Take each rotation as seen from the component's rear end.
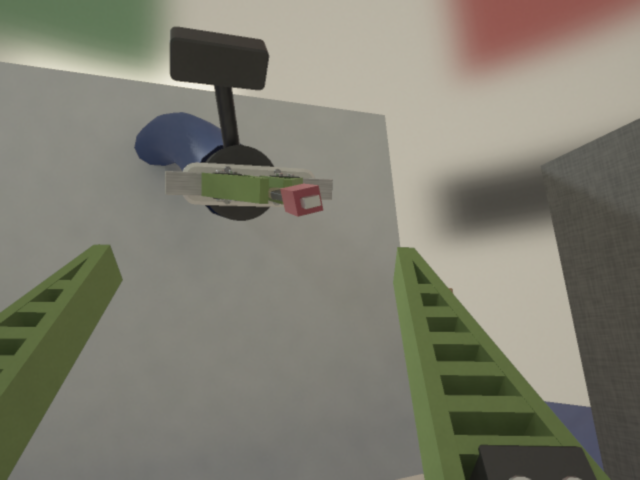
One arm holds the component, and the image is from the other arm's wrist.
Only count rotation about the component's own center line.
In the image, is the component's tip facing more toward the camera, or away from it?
Toward

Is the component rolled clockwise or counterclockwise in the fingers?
Clockwise
